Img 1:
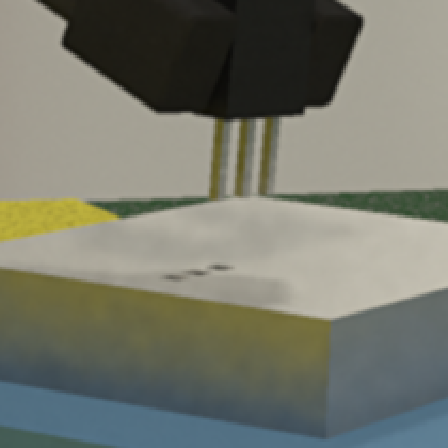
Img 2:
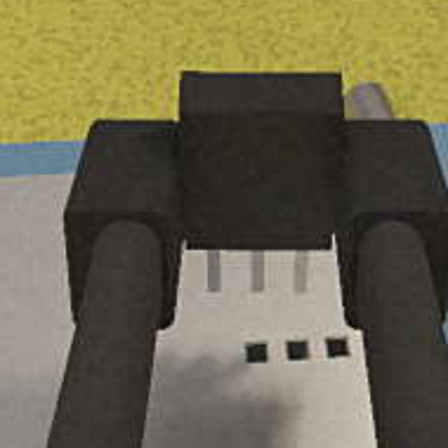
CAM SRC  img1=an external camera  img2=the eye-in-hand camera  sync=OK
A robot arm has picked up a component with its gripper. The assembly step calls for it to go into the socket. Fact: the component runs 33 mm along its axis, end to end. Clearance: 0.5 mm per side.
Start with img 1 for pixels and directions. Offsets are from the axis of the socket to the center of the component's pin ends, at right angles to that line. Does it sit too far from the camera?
Yes.
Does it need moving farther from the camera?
No.
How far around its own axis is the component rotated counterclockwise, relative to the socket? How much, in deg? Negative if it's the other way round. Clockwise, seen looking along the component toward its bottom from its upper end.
-5.6
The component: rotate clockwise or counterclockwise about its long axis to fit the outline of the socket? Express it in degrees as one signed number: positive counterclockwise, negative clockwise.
5.6
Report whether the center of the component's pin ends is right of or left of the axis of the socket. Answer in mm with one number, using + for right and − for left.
5
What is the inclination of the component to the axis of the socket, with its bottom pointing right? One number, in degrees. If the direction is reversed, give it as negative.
-2.9
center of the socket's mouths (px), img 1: (197, 272)
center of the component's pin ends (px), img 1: (241, 197)
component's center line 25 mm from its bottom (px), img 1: (257, 10)
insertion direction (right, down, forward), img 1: [-0.06, 0.98, 0.17]
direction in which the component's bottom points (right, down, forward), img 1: [-0.11, 0.98, 0.16]
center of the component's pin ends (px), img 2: (257, 287)
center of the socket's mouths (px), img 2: (297, 349)
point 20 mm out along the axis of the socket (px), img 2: (310, 258)
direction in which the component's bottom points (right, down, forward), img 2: [-0.01, 0.69, 0.72]
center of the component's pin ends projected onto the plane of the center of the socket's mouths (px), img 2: (253, 330)
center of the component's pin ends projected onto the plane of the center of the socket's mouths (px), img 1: (239, 270)
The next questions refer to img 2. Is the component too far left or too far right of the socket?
left
